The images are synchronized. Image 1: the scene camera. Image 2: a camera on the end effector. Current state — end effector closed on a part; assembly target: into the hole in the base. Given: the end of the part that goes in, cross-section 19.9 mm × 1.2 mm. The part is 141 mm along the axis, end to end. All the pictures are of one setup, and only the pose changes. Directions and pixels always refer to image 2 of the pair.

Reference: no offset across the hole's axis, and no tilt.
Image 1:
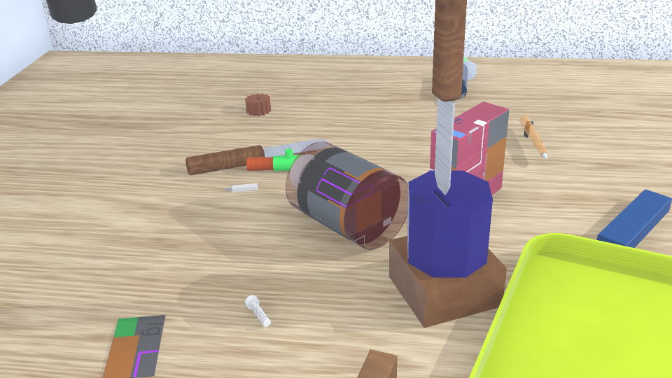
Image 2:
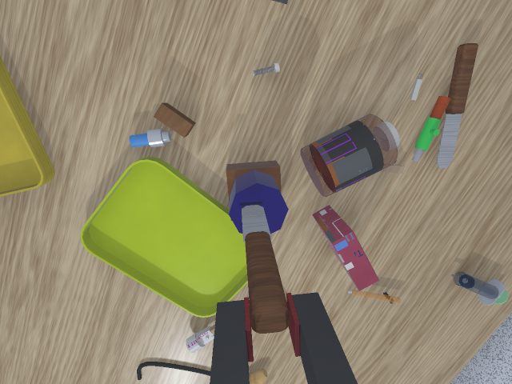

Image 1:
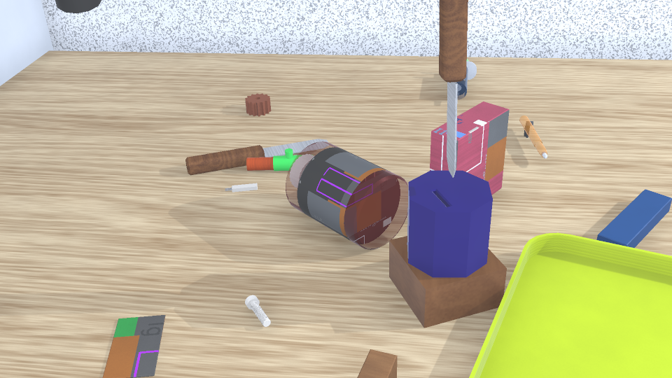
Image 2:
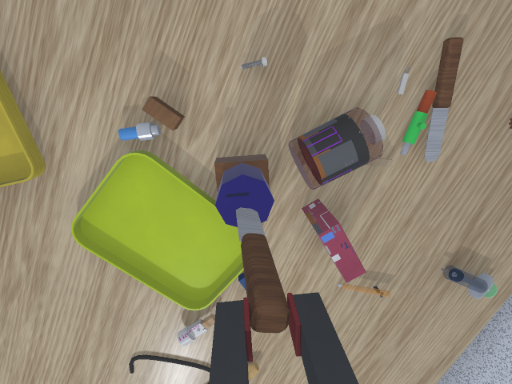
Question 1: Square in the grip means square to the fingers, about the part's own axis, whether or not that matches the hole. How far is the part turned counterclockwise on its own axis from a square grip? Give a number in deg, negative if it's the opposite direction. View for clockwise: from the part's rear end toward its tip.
-13

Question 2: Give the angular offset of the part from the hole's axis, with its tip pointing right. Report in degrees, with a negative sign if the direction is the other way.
-2

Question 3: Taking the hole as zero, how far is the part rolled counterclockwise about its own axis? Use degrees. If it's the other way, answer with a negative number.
-13

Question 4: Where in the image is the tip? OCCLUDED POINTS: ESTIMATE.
(246, 208)

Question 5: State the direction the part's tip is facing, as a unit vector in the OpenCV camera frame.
[-0.11, -0.30, 0.95]
